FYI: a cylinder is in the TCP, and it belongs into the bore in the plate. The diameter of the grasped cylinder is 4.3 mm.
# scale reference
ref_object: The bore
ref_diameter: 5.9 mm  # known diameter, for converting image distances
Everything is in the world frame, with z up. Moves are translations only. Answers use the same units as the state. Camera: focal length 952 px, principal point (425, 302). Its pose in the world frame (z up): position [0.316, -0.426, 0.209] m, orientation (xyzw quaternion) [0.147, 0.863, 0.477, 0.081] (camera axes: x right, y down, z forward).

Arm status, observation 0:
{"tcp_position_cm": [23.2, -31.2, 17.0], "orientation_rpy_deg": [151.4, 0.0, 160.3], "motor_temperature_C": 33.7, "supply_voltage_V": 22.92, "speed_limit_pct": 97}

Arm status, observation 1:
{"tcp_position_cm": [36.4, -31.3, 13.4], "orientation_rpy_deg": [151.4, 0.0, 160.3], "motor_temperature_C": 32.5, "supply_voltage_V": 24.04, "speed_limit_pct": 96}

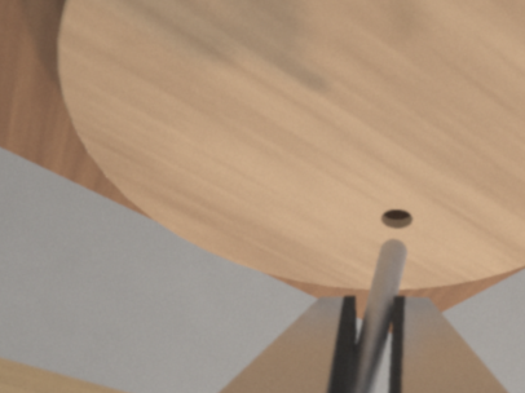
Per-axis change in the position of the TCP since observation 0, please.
[13.2, -0.1, -3.6]

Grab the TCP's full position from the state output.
[36.4, -31.3, 13.4]
